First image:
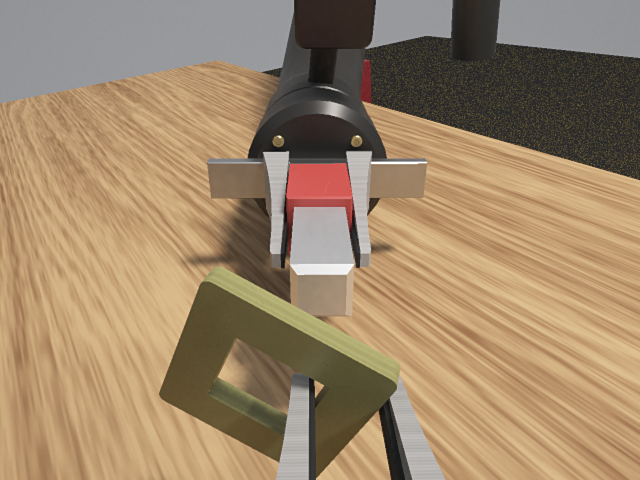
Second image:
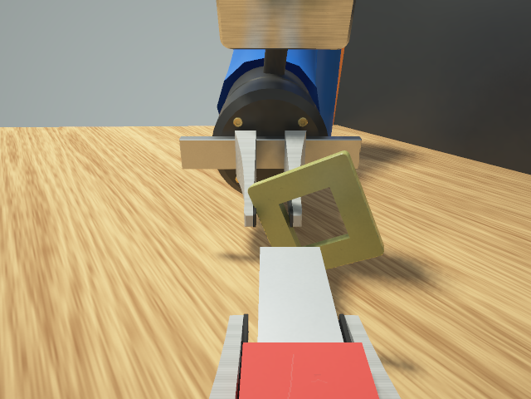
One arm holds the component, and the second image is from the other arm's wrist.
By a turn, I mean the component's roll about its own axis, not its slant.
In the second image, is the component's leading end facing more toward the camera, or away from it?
Toward

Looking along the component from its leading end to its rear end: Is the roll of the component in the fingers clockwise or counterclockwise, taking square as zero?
Counterclockwise

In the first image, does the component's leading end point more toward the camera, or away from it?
Away

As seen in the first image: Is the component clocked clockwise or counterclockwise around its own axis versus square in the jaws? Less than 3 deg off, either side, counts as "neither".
Clockwise
